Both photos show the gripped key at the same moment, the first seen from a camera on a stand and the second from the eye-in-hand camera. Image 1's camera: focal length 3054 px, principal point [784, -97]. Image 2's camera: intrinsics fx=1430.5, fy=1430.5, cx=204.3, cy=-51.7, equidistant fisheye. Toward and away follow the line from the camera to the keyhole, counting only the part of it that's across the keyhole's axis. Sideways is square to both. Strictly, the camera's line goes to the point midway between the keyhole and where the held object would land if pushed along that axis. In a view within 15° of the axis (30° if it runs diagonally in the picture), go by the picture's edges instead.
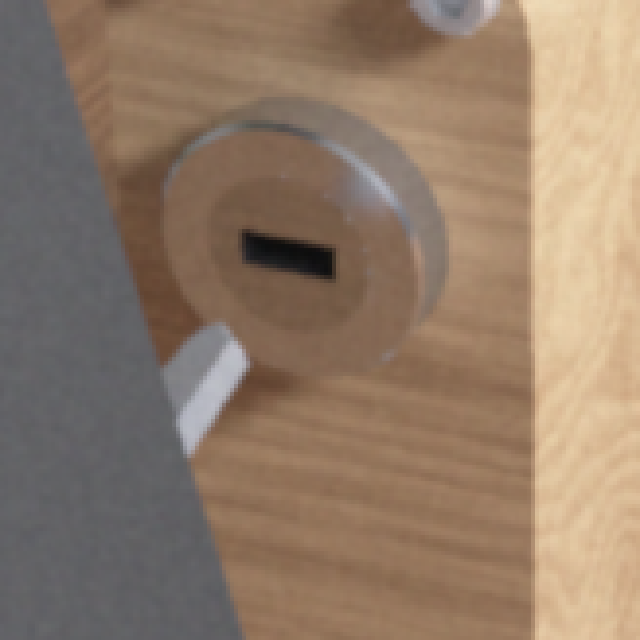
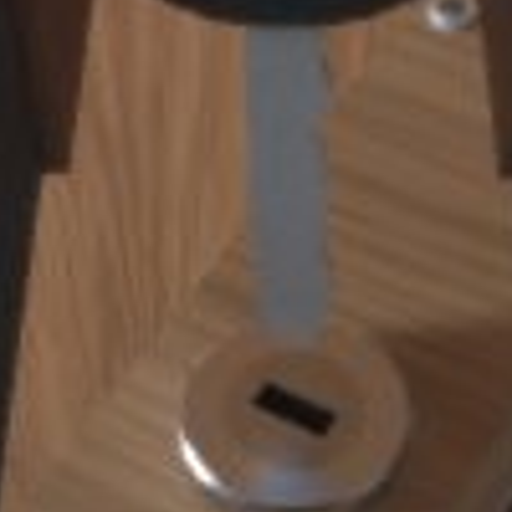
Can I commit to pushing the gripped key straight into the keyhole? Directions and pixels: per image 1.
Not yet. Tilt the gripped key's back end 6 degrees left, pivoting on its tip. Twist it 29 degrees clockwise, as seen from its back end. Then guide it straight in.

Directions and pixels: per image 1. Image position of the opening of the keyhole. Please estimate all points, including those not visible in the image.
[288, 255]

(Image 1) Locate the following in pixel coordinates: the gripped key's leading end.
[219, 337]

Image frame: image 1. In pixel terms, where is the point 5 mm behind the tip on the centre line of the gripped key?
[189, 382]

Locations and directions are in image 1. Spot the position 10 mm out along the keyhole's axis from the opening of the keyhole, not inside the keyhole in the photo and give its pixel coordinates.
[222, 325]

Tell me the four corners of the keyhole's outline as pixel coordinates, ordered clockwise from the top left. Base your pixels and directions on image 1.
[240, 227], [335, 247], [336, 282], [241, 262]

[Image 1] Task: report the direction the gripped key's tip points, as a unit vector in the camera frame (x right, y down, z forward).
[0.25, -0.48, 0.84]

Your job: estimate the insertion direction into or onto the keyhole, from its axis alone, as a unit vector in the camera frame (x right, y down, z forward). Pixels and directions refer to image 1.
[0.31, -0.39, 0.87]

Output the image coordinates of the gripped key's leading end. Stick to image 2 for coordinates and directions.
[298, 336]

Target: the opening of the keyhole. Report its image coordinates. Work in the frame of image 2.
[294, 409]

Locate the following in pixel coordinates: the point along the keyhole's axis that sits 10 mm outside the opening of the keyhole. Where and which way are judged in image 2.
[295, 346]

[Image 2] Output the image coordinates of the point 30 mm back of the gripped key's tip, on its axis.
[292, 50]

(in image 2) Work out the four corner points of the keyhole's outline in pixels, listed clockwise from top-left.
[266, 380], [339, 415], [323, 439], [249, 404]

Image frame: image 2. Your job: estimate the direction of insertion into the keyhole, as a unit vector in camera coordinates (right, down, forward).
[0.04, 0.78, 0.63]

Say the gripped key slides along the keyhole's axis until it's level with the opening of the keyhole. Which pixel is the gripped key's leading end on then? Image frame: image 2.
[297, 404]

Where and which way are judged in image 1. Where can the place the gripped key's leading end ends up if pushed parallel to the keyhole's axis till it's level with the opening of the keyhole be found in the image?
[289, 262]

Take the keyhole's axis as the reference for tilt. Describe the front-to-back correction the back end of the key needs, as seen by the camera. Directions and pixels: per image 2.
Leaning toward the camera

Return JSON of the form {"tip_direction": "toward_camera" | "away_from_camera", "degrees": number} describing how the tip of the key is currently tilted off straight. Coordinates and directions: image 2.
{"tip_direction": "toward_camera", "degrees": 6}

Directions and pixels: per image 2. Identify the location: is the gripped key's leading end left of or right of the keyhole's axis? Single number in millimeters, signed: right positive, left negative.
0.2
